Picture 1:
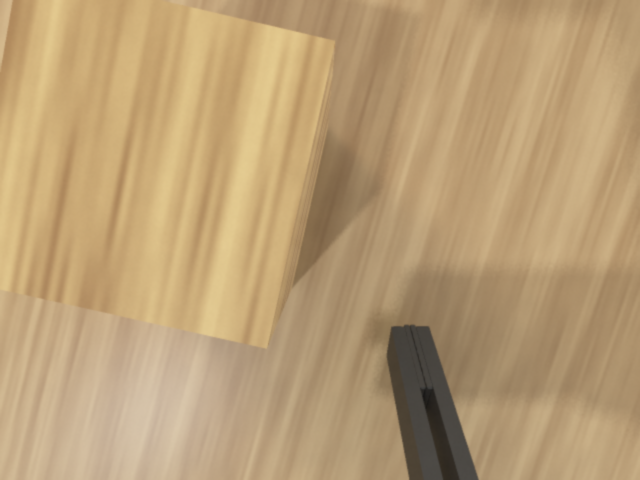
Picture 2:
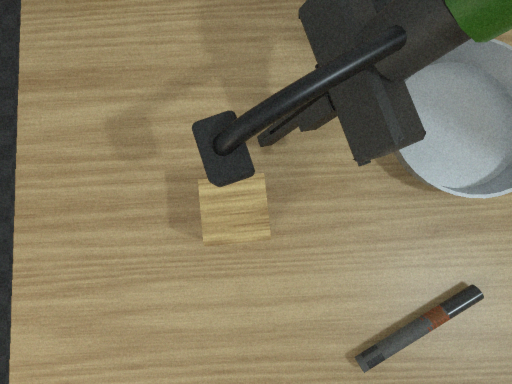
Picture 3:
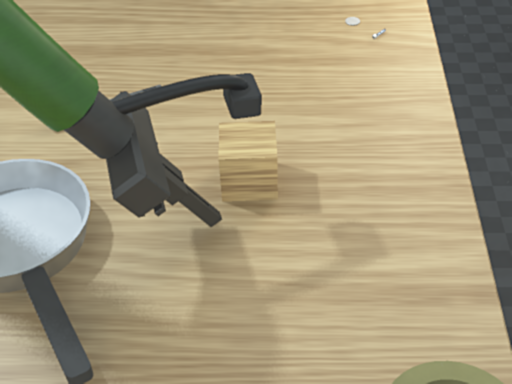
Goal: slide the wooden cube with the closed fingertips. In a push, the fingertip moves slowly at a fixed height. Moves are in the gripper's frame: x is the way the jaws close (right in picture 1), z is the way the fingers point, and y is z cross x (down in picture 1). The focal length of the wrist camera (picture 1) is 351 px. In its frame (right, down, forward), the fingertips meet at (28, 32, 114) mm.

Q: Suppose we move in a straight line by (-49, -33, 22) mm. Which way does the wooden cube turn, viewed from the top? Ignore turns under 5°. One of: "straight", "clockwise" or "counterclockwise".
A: straight

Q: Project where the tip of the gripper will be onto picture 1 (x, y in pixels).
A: (254, 218)

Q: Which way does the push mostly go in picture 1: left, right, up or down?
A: left
